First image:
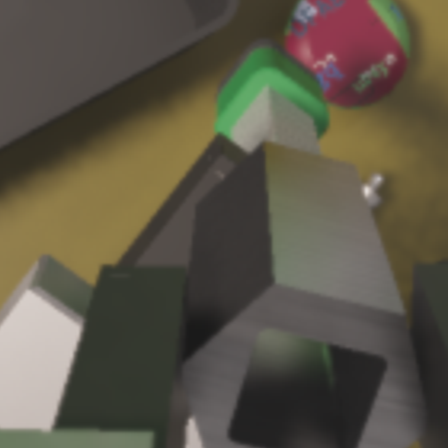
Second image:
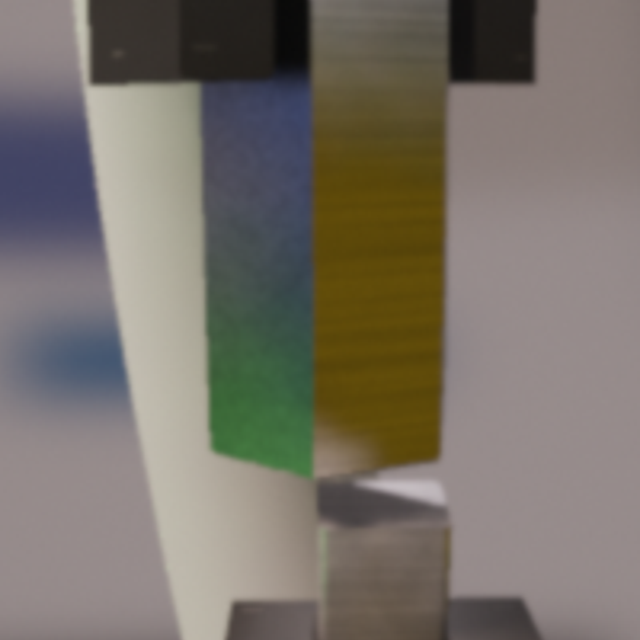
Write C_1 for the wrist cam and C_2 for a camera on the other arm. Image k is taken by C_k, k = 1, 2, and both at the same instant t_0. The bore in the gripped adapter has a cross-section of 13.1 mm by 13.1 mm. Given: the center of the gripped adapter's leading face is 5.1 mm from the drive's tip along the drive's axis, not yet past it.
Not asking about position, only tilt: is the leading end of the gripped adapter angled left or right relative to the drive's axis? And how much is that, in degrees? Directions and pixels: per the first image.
0.0°
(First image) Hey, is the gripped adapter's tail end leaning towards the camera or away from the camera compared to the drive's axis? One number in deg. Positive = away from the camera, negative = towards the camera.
0.0
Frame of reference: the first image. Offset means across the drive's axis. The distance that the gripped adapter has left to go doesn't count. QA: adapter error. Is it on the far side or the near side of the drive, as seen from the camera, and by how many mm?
Near side, 7.4 mm
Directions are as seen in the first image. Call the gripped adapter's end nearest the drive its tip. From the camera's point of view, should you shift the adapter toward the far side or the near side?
The far side
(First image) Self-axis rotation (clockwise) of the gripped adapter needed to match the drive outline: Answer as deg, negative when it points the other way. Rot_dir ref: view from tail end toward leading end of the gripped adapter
22.1
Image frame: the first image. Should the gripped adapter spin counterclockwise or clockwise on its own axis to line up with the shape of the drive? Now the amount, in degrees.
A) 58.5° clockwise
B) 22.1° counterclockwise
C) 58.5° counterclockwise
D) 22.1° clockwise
D
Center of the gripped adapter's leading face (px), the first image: (286, 227)
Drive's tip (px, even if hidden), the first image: (287, 262)
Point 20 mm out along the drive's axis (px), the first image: (293, 320)
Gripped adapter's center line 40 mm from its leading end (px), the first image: (301, 357)
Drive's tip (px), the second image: (381, 504)
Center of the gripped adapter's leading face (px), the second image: (331, 438)
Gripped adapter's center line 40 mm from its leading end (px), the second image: (330, 37)
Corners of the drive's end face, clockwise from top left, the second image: (317, 482), (439, 481), (453, 527), (317, 529)
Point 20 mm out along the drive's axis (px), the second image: (384, 303)
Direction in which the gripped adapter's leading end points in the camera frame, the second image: [0.01, 0.96, 0.28]
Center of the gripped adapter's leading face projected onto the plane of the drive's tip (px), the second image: (331, 485)
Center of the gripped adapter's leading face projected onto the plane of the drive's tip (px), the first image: (285, 214)
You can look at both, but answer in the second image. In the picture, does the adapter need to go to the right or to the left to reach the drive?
It needs to go to the right.
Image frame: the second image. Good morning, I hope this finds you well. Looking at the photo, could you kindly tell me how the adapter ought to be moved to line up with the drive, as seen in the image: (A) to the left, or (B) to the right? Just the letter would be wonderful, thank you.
B
